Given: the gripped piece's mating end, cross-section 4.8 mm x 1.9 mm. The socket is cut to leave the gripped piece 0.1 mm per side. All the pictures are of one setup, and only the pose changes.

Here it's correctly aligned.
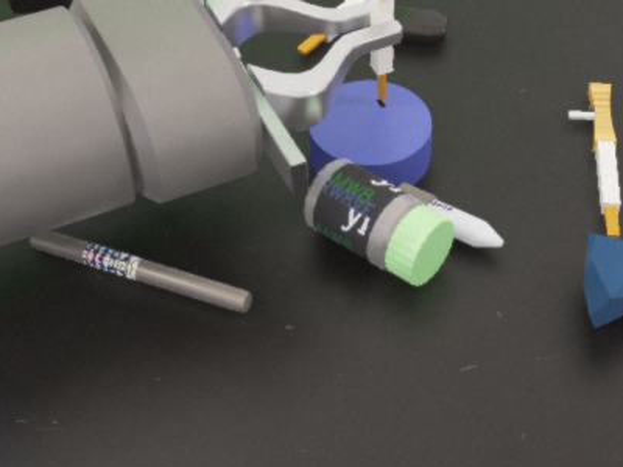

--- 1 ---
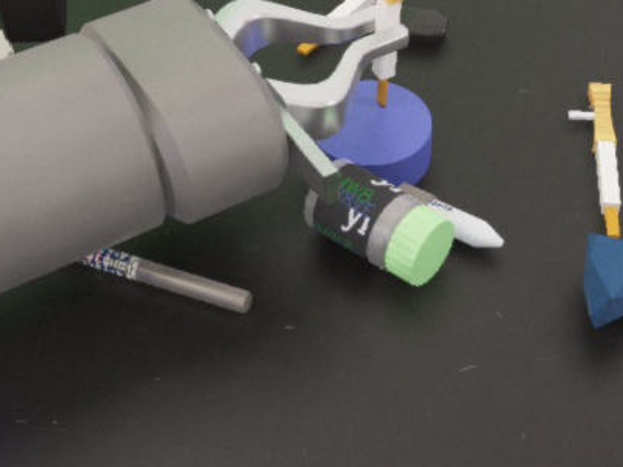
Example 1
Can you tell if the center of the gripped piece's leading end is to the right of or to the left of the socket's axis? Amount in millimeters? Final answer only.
0 mm

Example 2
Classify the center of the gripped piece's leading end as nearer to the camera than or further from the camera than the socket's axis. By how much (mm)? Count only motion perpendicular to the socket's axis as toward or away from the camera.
0 mm

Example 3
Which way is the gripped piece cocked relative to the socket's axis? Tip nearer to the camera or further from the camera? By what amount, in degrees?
2° nearer
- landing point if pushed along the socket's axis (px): [381, 103]

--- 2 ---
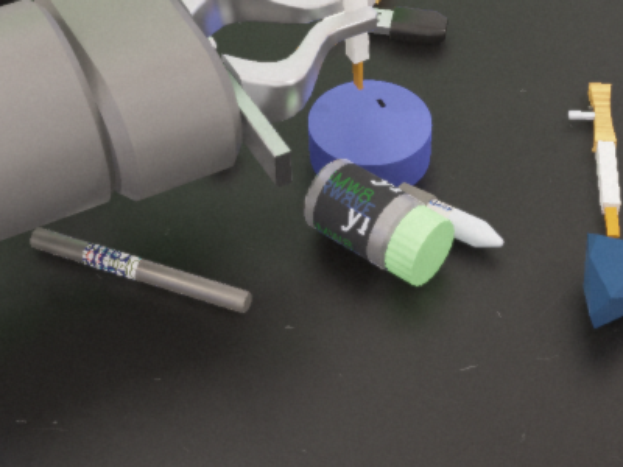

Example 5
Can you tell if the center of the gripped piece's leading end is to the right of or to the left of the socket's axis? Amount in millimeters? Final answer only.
9 mm left

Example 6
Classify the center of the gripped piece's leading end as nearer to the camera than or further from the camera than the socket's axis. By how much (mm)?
5 mm nearer

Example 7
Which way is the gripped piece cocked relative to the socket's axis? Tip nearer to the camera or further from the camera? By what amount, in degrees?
1° further
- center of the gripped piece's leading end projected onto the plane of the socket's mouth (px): [358, 110]
